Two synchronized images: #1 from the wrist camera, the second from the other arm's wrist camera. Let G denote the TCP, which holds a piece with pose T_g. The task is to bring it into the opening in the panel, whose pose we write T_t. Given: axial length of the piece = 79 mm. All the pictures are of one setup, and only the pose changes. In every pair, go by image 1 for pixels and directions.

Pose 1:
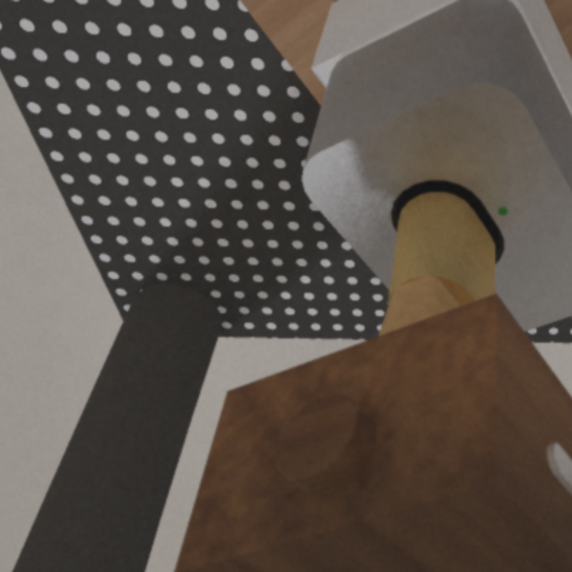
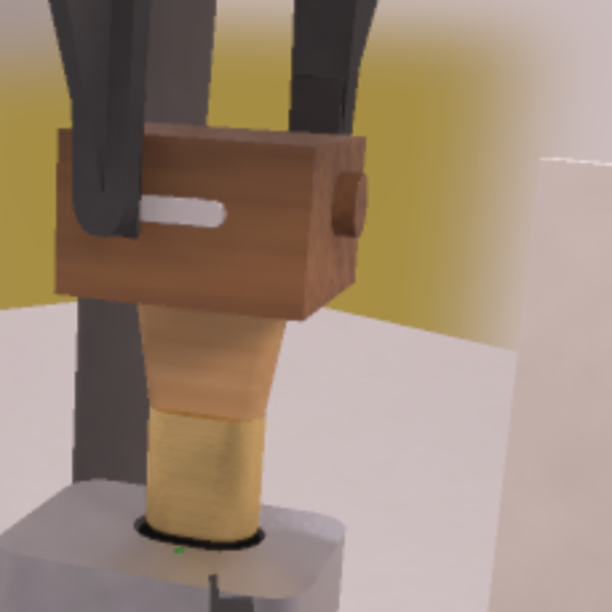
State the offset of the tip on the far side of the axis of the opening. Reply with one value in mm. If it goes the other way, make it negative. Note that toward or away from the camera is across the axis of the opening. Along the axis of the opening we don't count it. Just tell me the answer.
-1
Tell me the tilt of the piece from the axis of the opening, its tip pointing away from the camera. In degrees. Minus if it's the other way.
-0.1
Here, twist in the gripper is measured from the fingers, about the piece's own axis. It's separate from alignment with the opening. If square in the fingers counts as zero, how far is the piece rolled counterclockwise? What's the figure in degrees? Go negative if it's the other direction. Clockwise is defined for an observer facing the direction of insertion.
24.0
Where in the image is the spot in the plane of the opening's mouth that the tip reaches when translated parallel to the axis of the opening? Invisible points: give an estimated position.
(448, 229)

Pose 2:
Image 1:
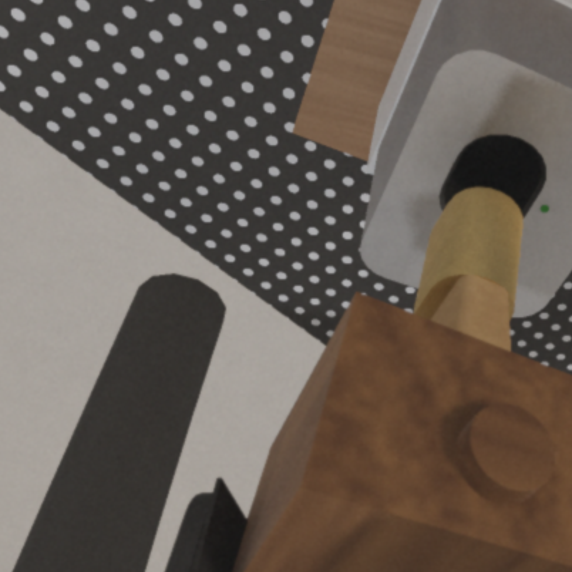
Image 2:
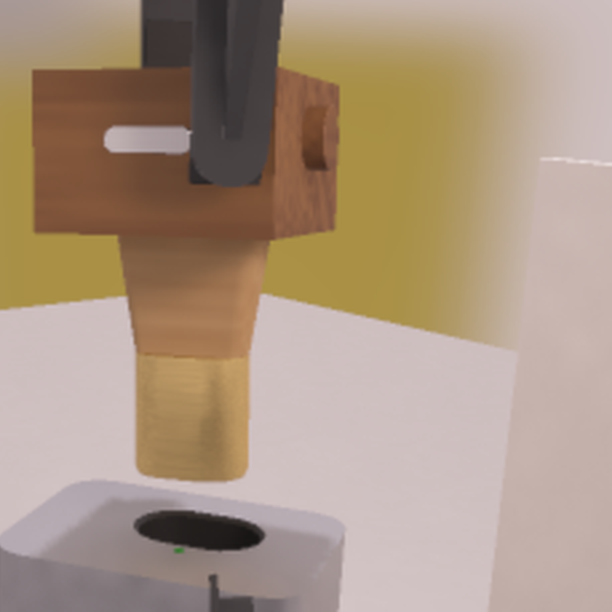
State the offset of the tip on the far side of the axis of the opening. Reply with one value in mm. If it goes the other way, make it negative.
2
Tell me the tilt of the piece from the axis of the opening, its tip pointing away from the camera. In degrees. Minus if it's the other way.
-1.9
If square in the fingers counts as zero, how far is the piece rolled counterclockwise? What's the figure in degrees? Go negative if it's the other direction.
-30.0
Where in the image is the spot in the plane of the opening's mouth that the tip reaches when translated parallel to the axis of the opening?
(477, 194)

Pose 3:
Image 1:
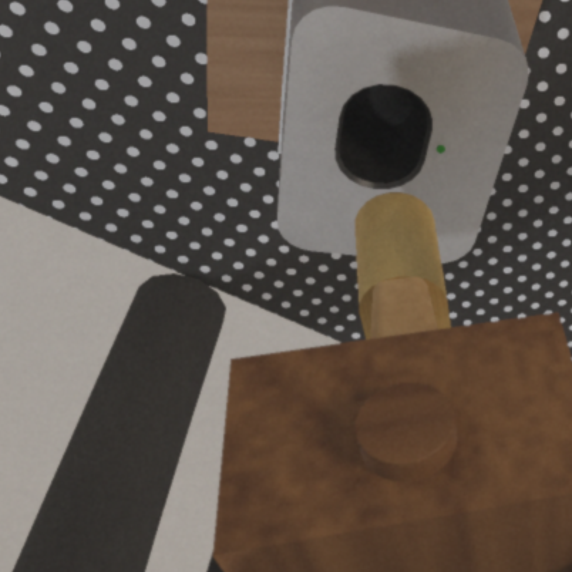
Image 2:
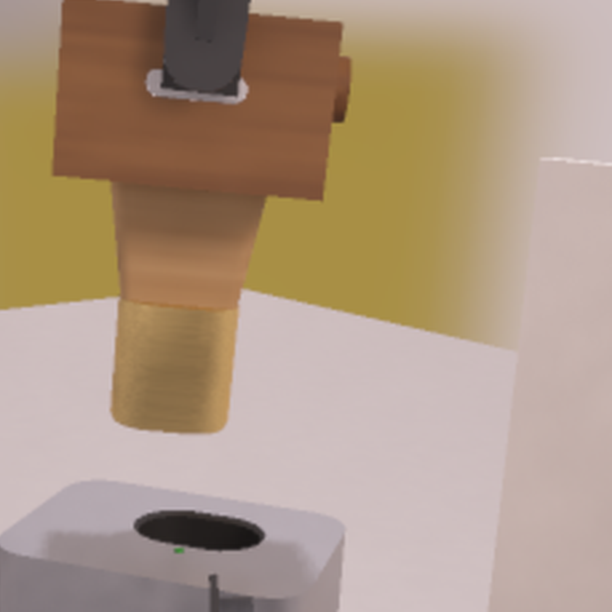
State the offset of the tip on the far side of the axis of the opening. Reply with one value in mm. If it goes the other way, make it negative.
7
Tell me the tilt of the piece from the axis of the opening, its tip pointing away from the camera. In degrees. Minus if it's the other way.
2.3
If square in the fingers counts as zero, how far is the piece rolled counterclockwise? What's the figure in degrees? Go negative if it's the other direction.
-0.9
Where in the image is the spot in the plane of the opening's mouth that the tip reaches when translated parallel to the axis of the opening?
(391, 166)

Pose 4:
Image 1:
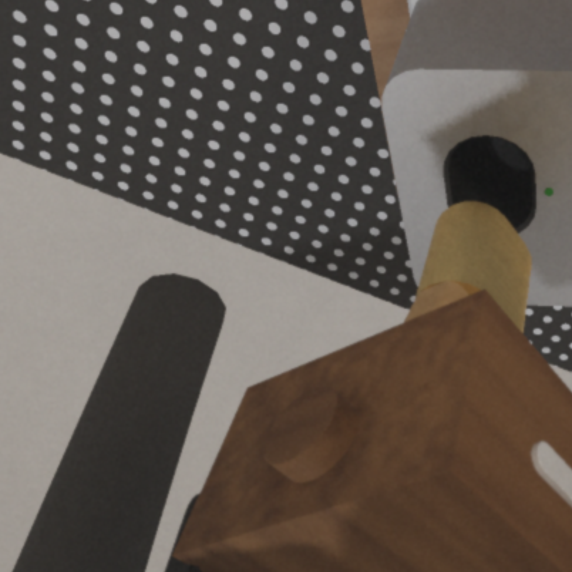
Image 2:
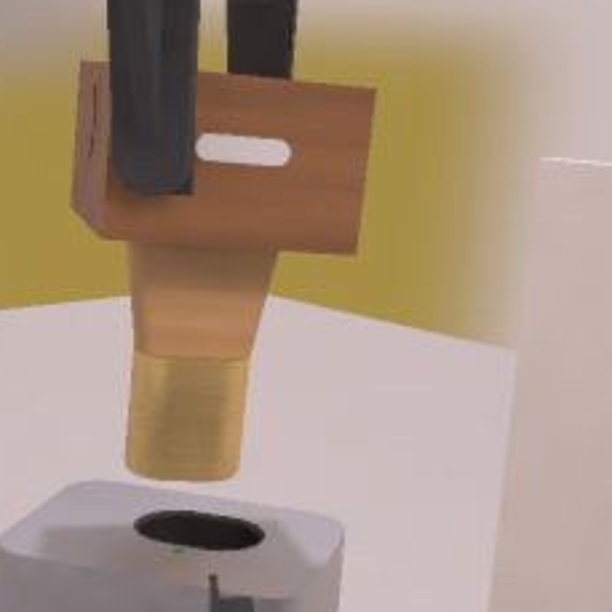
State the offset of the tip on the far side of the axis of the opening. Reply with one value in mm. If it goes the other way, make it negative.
5
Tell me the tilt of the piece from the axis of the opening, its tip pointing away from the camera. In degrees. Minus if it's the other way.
1.9
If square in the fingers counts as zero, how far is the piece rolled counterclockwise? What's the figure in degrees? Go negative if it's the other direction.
30.2
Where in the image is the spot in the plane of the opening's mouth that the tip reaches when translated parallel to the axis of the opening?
(490, 207)
